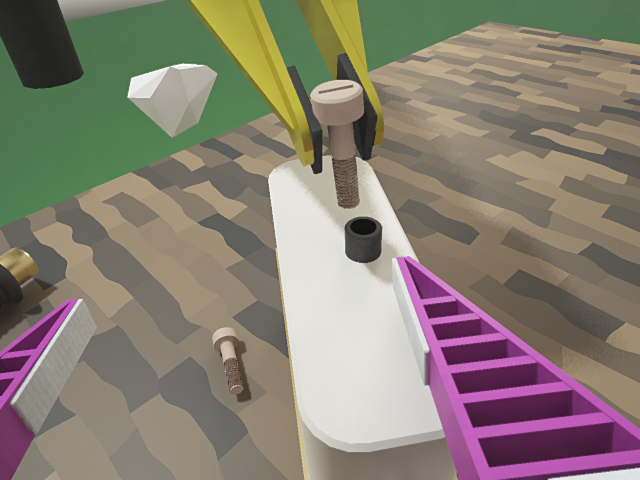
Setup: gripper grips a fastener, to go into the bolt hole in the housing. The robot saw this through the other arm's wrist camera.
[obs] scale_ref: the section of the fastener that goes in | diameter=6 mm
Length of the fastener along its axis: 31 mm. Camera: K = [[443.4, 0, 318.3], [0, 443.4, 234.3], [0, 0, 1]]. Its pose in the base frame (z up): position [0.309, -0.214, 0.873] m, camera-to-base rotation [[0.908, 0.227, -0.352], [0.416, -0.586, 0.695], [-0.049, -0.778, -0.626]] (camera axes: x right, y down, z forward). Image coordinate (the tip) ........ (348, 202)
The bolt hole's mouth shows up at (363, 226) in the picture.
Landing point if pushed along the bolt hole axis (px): (349, 226)
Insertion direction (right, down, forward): [0.05, 0.78, 0.63]
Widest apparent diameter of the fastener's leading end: 22 px
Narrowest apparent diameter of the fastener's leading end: 13 px
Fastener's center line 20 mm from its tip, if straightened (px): (348, 132)
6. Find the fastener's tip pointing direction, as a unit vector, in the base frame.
[0.06, 0.06, -1.00]
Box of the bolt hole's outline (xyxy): [350, 218, 376, 234]
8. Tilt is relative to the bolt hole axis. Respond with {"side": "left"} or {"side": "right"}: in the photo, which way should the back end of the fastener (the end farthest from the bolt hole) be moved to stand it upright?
{"side": "right"}
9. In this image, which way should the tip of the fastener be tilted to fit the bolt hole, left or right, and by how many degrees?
Left, 5 degrees
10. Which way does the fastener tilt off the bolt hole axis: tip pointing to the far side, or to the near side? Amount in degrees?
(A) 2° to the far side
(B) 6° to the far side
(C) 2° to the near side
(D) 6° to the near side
A
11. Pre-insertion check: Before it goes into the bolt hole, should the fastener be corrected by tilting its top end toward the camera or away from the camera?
Its top end should be tilted 2° away from the camera.
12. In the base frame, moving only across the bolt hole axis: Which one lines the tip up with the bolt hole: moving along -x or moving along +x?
+x
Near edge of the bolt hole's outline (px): (363, 235)
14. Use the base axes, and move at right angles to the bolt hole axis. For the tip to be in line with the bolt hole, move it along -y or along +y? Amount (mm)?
+y, 1 mm
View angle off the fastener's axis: 53°
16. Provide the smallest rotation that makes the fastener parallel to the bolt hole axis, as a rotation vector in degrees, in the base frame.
[-4, 4, 0]
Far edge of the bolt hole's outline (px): (363, 218)
